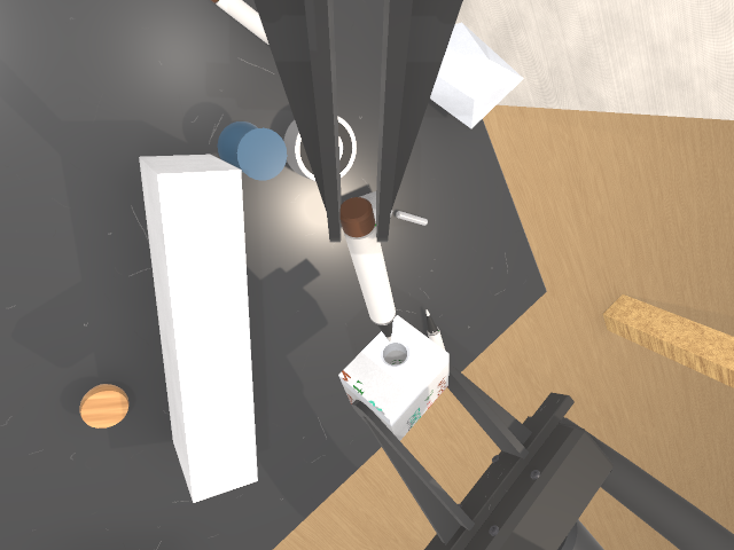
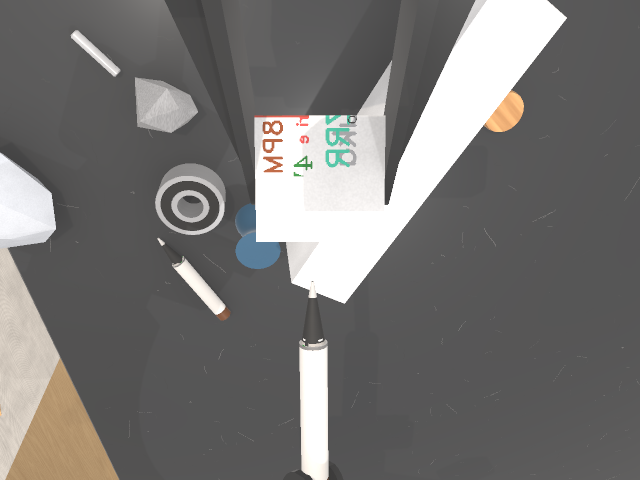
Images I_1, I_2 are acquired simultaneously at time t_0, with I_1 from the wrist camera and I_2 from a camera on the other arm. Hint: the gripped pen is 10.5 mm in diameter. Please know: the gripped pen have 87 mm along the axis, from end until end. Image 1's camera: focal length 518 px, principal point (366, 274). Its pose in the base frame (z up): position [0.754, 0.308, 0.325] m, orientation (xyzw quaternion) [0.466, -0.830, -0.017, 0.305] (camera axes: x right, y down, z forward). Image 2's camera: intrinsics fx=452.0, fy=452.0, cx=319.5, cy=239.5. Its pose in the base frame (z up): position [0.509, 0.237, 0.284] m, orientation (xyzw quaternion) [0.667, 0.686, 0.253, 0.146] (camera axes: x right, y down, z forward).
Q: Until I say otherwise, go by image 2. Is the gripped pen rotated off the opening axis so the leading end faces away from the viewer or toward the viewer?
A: Toward

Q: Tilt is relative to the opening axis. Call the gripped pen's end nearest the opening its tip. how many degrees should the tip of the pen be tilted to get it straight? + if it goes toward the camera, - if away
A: -2°

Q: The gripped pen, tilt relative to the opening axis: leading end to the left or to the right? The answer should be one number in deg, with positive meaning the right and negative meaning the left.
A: -1

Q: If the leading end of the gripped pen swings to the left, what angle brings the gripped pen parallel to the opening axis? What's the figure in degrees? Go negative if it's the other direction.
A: -1

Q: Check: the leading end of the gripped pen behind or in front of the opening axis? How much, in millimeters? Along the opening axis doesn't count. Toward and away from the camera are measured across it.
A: 0.6 mm in front

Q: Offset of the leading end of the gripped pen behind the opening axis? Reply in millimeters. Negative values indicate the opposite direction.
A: -0.6
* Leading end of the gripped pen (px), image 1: (389, 340)
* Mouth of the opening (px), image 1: (394, 352)
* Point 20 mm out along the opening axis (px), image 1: (391, 333)
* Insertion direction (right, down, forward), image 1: [0.12, 0.55, 0.83]
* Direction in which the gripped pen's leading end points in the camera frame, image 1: [0.16, 0.56, 0.81]
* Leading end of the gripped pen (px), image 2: (312, 281)
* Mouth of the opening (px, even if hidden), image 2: (307, 235)
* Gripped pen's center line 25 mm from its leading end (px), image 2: (313, 346)
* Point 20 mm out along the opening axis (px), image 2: (307, 290)
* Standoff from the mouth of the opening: 16.7 mm
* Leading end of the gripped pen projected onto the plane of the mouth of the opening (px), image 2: (312, 236)
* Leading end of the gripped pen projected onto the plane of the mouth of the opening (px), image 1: (392, 356)

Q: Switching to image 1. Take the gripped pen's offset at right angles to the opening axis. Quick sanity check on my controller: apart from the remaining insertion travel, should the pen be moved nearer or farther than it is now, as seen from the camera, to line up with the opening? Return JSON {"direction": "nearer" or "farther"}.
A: {"direction": "farther"}
